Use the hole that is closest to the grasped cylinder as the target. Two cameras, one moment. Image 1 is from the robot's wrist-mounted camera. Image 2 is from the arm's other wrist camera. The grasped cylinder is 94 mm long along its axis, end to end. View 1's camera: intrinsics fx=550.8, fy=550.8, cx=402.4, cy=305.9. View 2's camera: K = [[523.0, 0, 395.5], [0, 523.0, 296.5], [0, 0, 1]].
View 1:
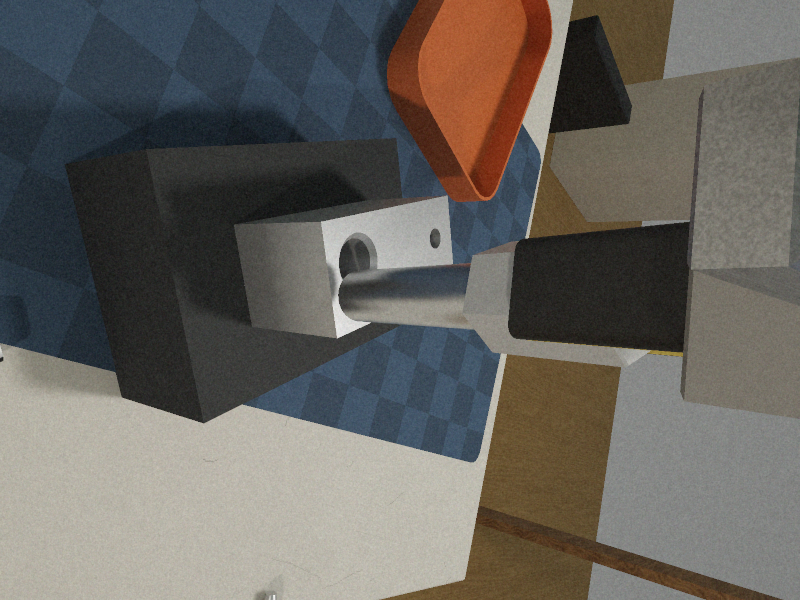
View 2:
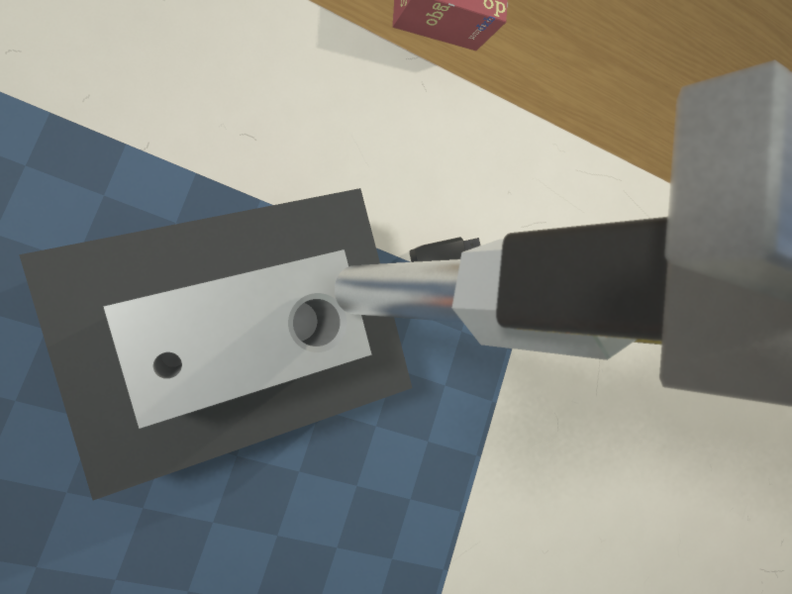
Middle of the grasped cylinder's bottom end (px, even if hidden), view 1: [356, 295]
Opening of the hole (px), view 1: [359, 262]
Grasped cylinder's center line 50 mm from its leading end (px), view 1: [467, 296]
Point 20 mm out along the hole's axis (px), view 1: [407, 263]
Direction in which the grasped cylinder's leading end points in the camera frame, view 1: [-0.61, -0.02, 0.79]
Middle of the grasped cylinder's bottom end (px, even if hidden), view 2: [352, 289]
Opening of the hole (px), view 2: [318, 322]
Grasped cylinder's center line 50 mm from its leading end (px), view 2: [456, 291]
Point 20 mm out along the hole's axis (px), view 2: [331, 323]
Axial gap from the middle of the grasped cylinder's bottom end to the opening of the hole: 8.1 mm
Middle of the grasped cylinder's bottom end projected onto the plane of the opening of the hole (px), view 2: [345, 290]
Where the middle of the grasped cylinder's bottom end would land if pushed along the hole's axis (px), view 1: [338, 294]
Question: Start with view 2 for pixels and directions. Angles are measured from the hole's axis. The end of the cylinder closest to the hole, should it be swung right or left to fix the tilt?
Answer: It should be swung right.
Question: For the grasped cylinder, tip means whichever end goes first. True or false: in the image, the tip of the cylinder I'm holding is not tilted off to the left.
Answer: False
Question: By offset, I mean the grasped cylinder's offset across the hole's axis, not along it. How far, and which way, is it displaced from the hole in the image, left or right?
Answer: 9.7 mm right
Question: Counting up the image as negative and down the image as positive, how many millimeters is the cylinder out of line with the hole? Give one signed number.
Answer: -11.1 mm
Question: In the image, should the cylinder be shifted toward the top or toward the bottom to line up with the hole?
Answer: Toward the bottom
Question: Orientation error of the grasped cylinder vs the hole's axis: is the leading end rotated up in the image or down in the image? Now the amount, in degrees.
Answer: Up, 3°
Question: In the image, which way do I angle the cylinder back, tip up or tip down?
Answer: Tip down
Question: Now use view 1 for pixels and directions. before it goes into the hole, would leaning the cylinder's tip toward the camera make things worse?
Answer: no
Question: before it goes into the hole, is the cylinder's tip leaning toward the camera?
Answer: no
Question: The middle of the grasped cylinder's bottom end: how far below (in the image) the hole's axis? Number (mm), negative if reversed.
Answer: 11.0
